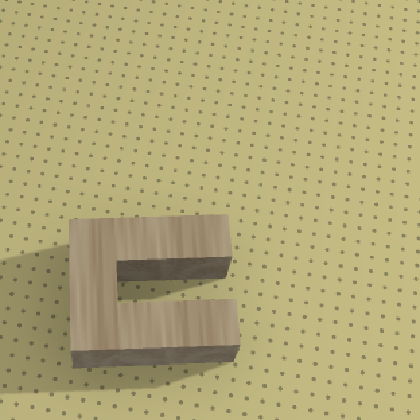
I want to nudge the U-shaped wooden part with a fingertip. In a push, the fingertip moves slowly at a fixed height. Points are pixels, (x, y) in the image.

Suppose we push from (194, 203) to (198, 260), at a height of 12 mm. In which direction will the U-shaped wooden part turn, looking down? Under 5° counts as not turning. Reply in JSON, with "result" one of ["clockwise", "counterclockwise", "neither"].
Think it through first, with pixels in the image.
In the image, it goes mostly down.
The center of mass is at (144, 291).
The push's line passes right of the center of mass.
Pushing down, right of the center of mass, turns it clockwise.
Answer: {"result": "clockwise"}
